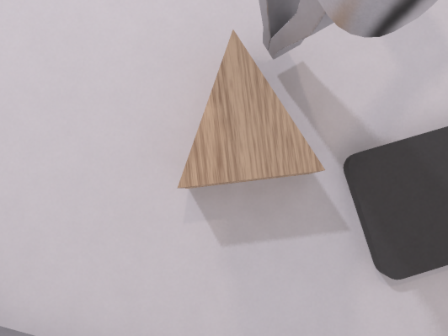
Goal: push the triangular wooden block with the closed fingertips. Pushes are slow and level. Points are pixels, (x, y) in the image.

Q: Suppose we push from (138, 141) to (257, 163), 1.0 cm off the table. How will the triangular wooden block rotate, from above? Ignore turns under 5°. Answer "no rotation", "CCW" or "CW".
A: CCW
